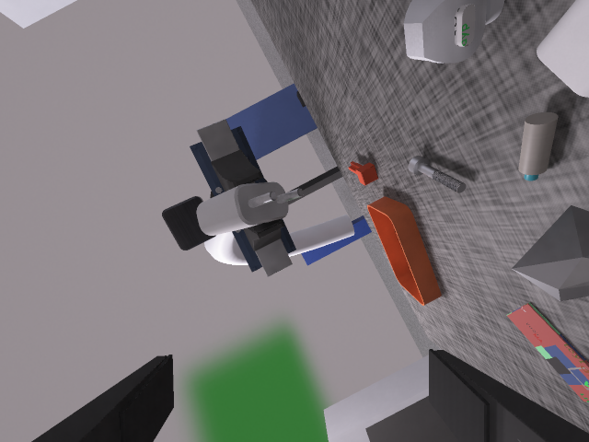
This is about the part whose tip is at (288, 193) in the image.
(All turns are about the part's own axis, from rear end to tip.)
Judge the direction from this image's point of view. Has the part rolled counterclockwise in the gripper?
No
